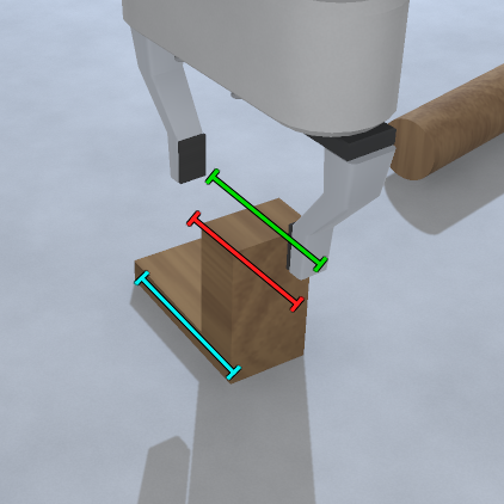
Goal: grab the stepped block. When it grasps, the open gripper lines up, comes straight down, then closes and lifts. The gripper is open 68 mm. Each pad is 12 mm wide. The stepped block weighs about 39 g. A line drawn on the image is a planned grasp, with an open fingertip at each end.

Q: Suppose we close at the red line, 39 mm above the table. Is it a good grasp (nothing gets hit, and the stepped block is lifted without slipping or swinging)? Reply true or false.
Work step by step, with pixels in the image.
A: Open fingertips: (193, 218) and (297, 304)
Way in: clear.
The fingers overlap it by 23 mm from their tips.
Width at the pads: 21 mm
Once gripped, the pads press on it head-on.
Weight: about 39 g
Center of mass: (236, 292), 12 mm horizontally from the middle of where it's gripped
The pads can hold that.
Answer: true
